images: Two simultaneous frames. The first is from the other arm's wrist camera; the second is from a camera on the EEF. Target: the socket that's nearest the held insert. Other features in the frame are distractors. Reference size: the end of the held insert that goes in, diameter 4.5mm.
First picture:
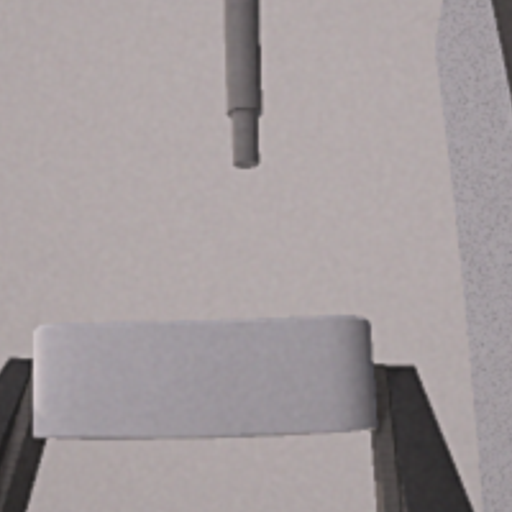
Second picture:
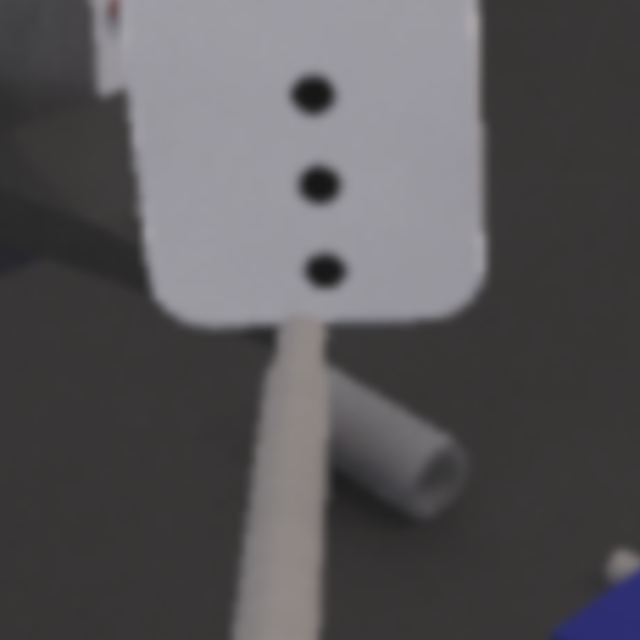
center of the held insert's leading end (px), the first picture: x=246, y=164
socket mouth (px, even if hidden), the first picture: x=242, y=336
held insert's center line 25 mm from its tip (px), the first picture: x=242, y=32
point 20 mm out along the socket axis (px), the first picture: x=238, y=216
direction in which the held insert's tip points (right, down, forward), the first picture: [0.05, 0.94, -0.35]
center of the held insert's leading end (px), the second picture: x=302, y=331
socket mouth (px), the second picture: x=319, y=185
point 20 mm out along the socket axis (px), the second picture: x=311, y=273
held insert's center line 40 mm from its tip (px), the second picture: x=280, y=585
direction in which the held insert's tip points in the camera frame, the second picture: [-0.02, -0.46, 0.89]
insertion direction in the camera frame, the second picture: [-0.02, -0.46, 0.89]
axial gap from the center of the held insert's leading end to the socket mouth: 29 mm
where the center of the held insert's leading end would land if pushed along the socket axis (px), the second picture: x=314, y=197
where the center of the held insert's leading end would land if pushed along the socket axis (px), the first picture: x=252, y=335
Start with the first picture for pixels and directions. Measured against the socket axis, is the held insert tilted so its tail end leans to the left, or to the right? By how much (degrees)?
0°
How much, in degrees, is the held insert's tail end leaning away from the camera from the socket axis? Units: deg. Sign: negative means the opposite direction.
0
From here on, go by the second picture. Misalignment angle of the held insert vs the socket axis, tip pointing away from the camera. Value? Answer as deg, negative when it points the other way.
0
